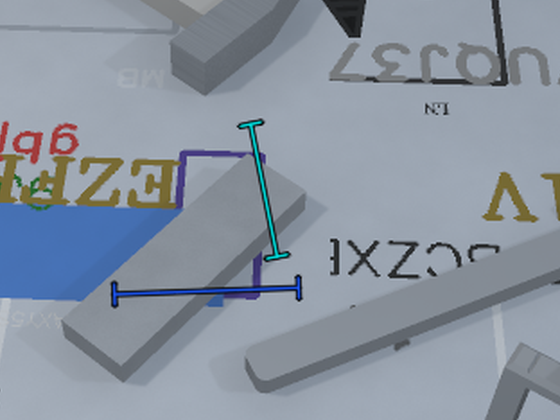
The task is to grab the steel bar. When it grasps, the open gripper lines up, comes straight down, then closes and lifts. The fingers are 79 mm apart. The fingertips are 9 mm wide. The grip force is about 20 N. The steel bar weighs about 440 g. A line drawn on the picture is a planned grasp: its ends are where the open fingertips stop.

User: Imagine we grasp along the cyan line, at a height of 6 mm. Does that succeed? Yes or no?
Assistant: No
